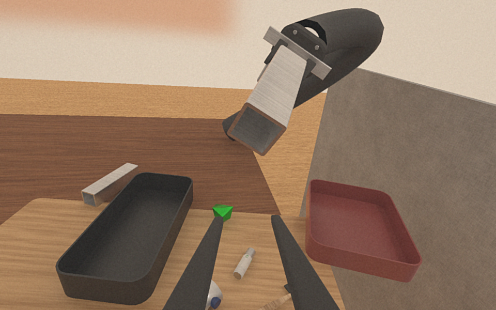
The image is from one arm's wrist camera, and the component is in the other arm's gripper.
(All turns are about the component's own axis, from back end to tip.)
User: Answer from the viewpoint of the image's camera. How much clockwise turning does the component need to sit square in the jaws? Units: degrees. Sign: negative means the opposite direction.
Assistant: -1
